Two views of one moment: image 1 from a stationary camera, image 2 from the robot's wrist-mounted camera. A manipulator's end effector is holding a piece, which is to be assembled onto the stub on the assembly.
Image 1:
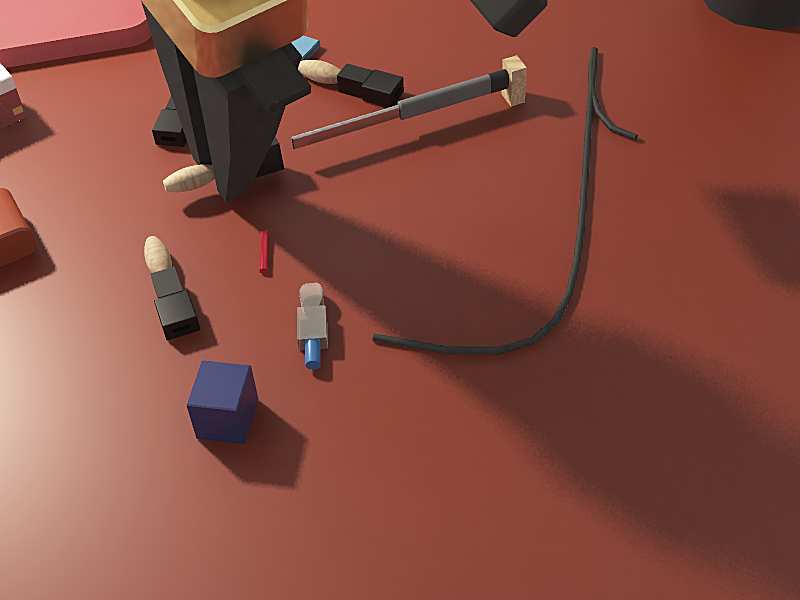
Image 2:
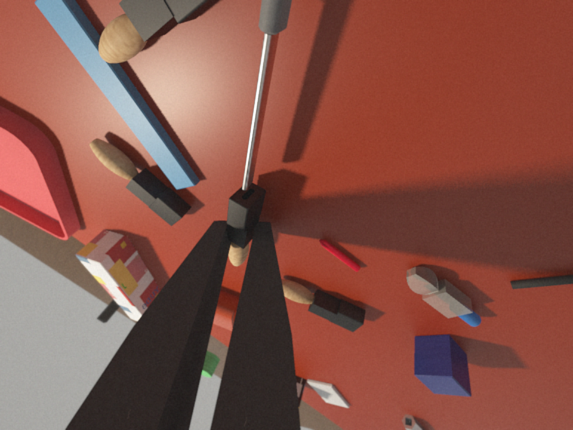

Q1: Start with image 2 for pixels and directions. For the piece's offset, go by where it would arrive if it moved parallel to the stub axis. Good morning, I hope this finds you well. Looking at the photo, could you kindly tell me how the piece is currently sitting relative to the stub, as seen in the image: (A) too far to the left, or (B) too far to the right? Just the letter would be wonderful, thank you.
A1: B
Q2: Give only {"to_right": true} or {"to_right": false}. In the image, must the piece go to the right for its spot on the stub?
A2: {"to_right": false}
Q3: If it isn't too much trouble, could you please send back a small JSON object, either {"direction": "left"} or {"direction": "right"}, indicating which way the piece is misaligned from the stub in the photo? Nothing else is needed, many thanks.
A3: {"direction": "right"}
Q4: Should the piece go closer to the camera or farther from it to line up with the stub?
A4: Closer
